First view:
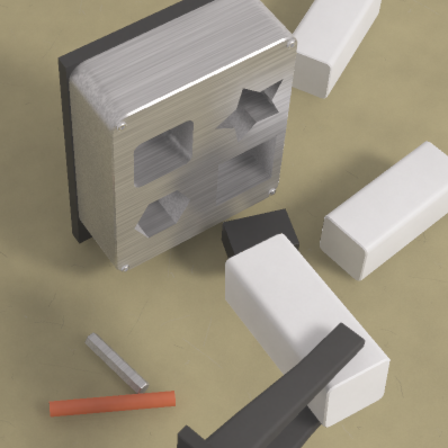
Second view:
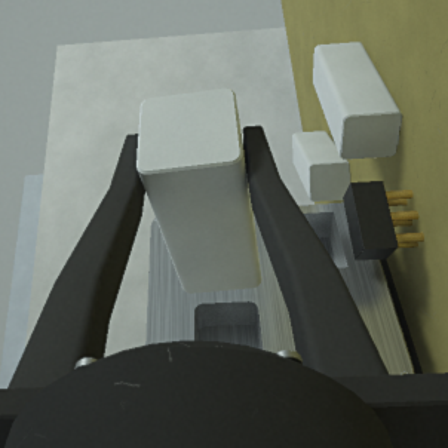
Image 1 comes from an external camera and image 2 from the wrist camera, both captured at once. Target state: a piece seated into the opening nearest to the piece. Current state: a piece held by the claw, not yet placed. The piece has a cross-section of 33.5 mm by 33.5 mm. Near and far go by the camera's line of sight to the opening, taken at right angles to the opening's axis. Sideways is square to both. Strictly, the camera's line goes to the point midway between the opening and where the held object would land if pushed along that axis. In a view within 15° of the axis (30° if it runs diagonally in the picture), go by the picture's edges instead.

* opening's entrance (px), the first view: (163, 154)
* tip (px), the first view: (253, 266)
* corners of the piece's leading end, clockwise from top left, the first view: (225, 260), (282, 231), (280, 272), (225, 300)
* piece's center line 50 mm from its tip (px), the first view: (313, 340)
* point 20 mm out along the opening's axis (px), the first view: (184, 180)
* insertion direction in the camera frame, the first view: [-0.52, -0.69, 0.50]
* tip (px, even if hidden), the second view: (219, 254)
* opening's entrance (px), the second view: (227, 334)
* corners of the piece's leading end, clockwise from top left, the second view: (183, 226), (252, 219), (260, 286), (184, 293)
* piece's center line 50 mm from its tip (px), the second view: (202, 187)
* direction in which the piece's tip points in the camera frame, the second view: [0.18, 0.70, 0.69]
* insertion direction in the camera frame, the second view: [0.10, 0.74, 0.67]
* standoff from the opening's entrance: 81.3 mm
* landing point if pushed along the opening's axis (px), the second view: (226, 335)
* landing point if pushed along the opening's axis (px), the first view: (162, 154)

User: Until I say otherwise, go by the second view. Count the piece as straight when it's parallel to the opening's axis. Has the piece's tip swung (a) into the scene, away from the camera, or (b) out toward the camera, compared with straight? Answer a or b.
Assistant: a

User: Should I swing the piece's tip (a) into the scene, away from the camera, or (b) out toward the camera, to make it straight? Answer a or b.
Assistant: b

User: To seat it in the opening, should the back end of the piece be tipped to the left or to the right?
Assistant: right

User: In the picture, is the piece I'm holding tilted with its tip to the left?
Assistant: No

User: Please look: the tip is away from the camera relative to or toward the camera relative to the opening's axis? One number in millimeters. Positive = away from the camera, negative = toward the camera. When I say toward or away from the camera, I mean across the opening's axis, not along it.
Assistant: -0.6

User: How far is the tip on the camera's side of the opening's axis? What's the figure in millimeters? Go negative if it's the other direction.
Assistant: 0.6

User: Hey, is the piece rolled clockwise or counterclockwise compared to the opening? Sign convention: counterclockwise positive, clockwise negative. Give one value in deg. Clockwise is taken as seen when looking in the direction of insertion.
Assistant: 0

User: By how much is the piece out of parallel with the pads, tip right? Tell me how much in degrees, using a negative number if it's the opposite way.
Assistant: 5

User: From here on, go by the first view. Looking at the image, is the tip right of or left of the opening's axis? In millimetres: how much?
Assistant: left, 0.2 mm
